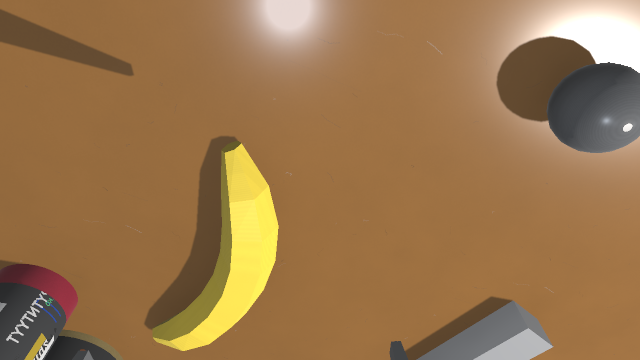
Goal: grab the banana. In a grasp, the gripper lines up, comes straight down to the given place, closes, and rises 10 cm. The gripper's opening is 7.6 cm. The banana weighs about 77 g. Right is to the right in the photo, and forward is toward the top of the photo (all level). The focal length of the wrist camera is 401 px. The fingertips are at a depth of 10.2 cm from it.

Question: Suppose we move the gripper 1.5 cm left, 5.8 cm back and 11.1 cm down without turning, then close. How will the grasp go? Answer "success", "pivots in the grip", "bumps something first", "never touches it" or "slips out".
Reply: success
